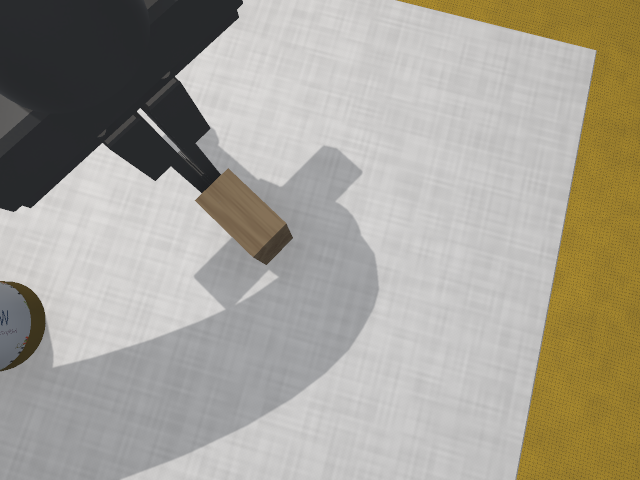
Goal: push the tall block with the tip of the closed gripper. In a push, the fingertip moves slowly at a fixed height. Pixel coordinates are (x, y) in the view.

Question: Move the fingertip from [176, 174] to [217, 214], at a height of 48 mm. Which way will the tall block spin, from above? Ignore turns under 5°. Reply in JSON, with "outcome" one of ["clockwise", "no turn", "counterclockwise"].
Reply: {"outcome": "counterclockwise"}
